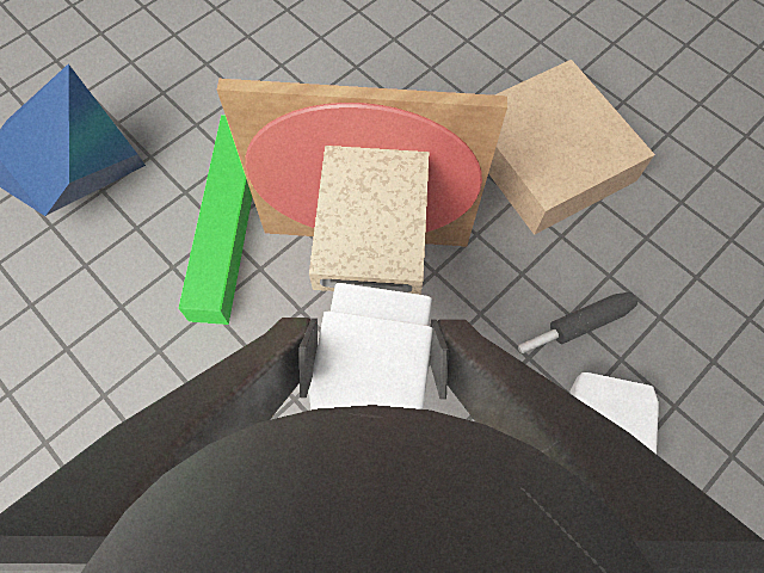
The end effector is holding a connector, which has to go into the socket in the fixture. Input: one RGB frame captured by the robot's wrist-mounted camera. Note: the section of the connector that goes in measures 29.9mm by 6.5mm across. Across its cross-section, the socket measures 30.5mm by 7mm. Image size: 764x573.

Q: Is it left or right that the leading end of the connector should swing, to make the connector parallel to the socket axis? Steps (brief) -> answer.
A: Leading end at (383, 292)
30 mm back along its center line: (368, 388)
If it were straight, that would be at (376, 388)
The difference has a component of 8.5 px left
At about 3.46 px/mm, that's 8.5 / 3.46 = 2.5 mm
Its back end leans asin(2.5 / 30) = 5° that way, so its leading end points right
Answer: Left

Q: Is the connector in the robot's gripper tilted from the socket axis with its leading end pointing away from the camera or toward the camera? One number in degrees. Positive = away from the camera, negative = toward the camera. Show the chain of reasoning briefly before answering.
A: If it were straight, the connector would be seen about 67° from end-on
It's seen about 70° from end-on
Its back end leans 70 - 67 = 3° away from the camera, so its leading end points toward the camera
Answer: -3

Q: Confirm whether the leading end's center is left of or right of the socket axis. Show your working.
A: Leading end at (383, 292), socket at (366, 285)
Gap along the axis ≈ 7.0 mm
Pushed straight in, it lands at (385, 272)
Its miss has a component of 17.9 px right
Scale that way ≈ 3.13 px/mm
Offset = 17.9 / 3.13 = 5.7 mm
Answer: Right

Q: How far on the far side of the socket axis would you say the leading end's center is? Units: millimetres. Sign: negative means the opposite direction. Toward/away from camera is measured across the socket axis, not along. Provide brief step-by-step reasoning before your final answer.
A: Leading end at (383, 292), socket at (366, 285)
Gap along the axis ≈ 7.0 mm
Pushed straight in, it lands at (385, 272)
Its miss has a component of 15.1 px toward the camera
Scale that way ≈ 1.28 px/mm
Offset = 15.1 / 1.28 = 11.8 mm
Answer: -11.8
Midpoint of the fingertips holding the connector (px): (373, 340)
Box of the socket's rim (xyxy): [319, 278, 412, 292]
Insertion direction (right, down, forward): [0.07, -0.91, 0.40]
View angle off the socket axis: 67°
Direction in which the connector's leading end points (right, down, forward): [0.15, -0.92, 0.35]
